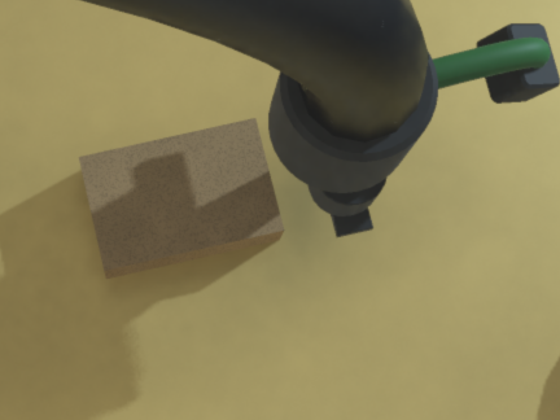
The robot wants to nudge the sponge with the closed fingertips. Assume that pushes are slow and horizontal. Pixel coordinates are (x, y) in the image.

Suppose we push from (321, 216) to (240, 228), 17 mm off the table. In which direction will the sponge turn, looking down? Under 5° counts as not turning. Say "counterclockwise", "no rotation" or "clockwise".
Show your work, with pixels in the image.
In the image, it goes mostly left.
The center of mass is at (180, 199).
The push's line passes below the center of mass.
Pushing left, below the center of mass, turns it clockwise.
Answer: clockwise
